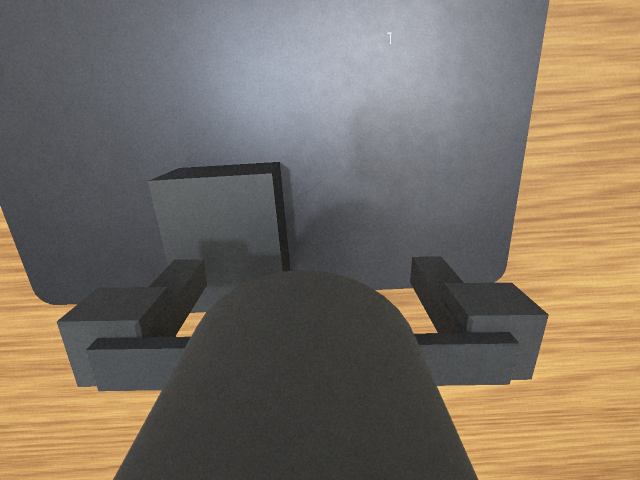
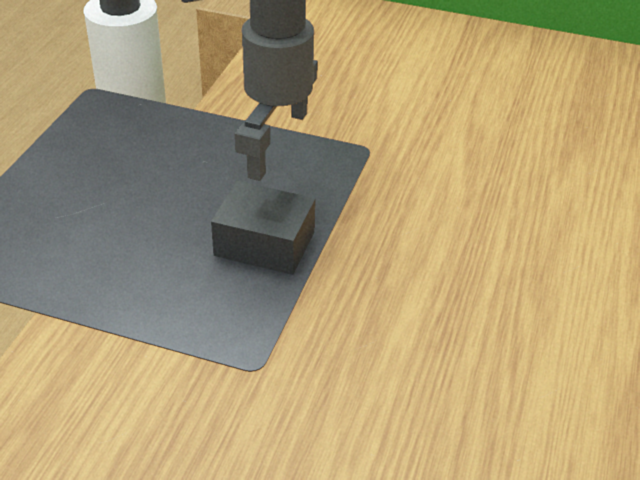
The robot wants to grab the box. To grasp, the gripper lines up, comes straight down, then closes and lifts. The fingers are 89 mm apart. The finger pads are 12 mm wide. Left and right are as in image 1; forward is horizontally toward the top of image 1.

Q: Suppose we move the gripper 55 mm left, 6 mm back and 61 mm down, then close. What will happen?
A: It's held firmly, and lifts cleanly.
